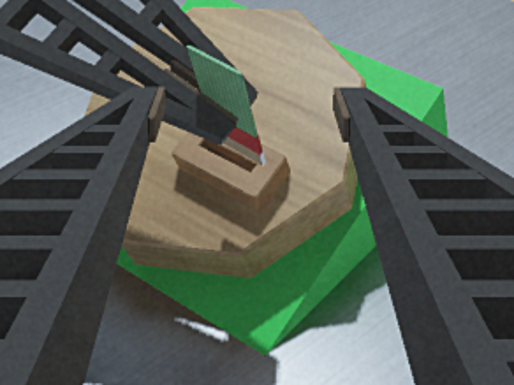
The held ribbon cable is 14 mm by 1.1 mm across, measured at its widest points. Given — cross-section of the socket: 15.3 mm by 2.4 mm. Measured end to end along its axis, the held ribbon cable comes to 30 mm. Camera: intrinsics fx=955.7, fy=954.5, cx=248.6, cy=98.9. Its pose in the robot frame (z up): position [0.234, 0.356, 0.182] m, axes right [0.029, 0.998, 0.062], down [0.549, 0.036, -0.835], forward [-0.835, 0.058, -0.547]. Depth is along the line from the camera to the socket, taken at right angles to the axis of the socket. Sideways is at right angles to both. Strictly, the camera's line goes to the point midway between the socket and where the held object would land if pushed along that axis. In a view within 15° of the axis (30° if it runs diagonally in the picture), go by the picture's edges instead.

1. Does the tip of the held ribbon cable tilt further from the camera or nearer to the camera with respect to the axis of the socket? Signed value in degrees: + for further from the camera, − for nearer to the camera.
-3
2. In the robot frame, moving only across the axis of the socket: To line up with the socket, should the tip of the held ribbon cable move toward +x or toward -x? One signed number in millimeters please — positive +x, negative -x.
-5.6
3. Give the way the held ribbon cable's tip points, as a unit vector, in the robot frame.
[-0.28, 0.23, -0.93]
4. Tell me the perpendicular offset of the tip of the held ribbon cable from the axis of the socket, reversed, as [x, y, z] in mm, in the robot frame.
[-5.6, -5.1, 0.6]
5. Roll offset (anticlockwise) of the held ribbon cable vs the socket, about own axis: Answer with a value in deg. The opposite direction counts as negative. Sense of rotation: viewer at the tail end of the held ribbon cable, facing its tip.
-3
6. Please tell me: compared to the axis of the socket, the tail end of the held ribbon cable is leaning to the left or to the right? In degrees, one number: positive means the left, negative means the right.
-5
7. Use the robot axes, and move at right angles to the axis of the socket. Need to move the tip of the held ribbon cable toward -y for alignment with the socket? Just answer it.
Yes
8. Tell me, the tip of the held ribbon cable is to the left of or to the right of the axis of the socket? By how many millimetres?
Right, 3.0 mm
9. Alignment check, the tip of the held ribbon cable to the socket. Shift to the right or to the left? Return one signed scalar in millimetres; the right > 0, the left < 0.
-3.0
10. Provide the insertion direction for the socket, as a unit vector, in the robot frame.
[-0.36, 0.29, -0.89]
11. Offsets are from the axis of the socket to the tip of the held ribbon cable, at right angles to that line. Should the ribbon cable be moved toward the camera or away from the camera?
away from the camera
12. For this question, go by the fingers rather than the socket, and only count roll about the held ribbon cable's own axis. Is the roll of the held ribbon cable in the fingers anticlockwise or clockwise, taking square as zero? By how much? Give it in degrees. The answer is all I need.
Clockwise, 3°
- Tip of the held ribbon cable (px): [239, 150]
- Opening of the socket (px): [227, 154]
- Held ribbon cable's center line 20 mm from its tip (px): [223, 92]
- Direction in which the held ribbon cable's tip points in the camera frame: [0.16, 0.63, 0.76]
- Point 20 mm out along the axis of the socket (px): [205, 107]
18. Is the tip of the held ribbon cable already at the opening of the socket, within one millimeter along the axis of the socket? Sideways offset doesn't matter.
No
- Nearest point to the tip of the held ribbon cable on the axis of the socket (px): [216, 132]
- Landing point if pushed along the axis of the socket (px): [249, 172]
